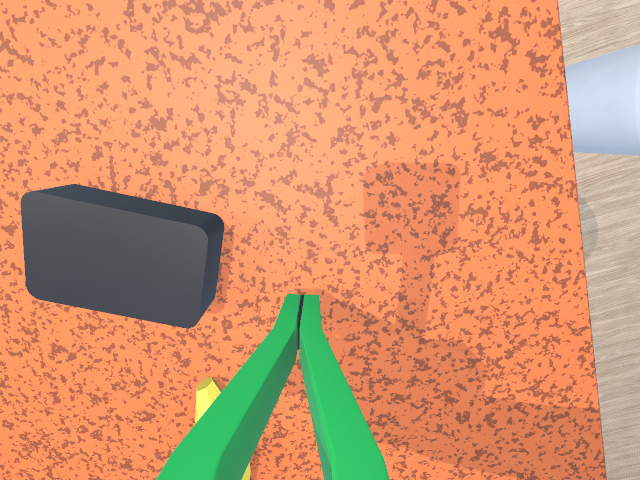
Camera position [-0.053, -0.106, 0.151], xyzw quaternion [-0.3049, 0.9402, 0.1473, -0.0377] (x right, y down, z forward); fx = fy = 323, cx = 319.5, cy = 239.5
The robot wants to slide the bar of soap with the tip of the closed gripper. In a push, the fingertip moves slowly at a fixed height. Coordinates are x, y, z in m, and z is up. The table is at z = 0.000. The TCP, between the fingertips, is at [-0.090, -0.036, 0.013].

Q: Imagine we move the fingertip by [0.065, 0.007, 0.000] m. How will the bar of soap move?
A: It slides, and turns counterclockwise by about 15° (seen from above).
